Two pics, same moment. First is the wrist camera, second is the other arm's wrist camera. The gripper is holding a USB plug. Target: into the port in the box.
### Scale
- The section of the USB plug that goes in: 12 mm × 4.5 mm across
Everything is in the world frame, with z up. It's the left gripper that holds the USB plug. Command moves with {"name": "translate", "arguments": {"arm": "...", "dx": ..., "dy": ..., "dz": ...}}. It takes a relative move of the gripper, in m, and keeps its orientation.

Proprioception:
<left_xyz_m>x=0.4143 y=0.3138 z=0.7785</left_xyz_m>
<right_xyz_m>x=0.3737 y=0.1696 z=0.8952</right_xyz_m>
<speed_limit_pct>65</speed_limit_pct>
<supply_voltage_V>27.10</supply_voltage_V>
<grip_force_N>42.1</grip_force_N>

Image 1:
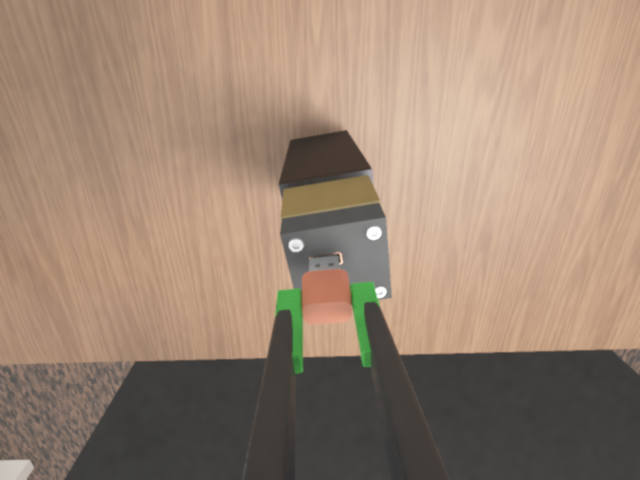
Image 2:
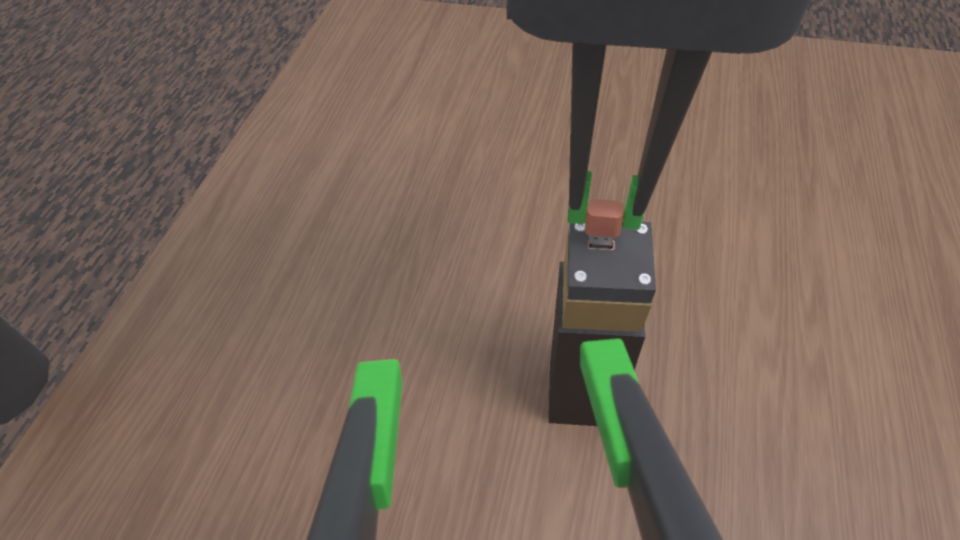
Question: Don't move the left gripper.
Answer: {"name": "translate", "arguments": {"arm": "left", "dx": 0.0000, "dy": 0.0000, "dz": 0.0000}}
